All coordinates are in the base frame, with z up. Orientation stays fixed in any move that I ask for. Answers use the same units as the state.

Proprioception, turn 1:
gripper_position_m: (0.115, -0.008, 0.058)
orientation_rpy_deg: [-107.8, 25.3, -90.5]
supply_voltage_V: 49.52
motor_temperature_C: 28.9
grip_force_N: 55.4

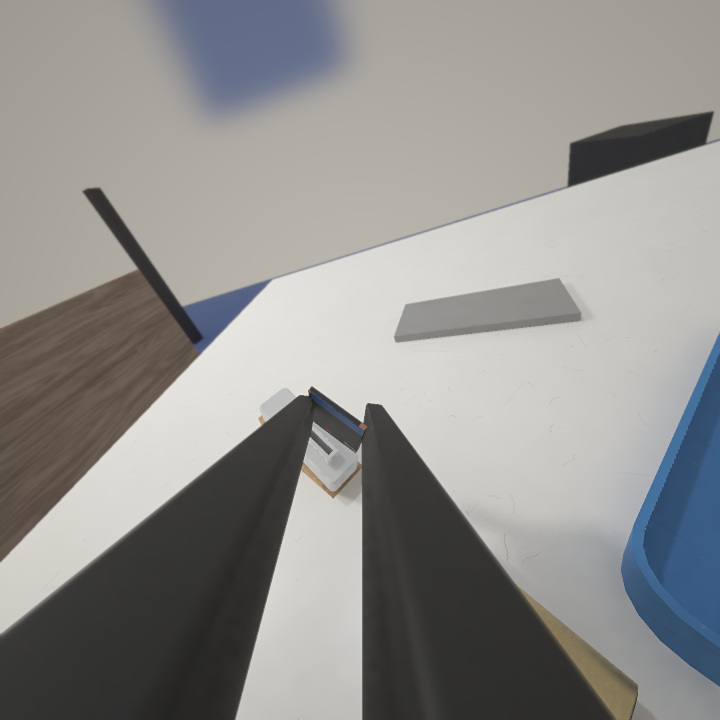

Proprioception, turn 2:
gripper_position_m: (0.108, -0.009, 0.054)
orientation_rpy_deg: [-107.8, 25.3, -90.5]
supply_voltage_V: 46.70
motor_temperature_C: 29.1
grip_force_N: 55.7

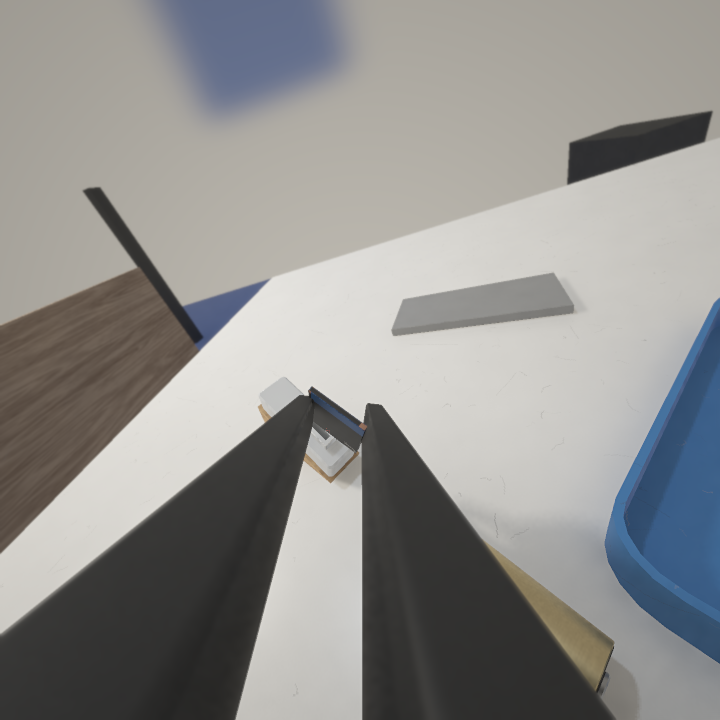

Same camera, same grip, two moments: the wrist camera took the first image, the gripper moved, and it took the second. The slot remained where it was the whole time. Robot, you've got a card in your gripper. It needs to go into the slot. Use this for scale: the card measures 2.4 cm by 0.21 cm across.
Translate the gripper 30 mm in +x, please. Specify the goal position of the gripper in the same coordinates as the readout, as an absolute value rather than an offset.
(0.138, -0.009, 0.054)
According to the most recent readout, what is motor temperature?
29.1 C
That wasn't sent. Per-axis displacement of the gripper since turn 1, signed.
(-0.007, -0.001, -0.004)
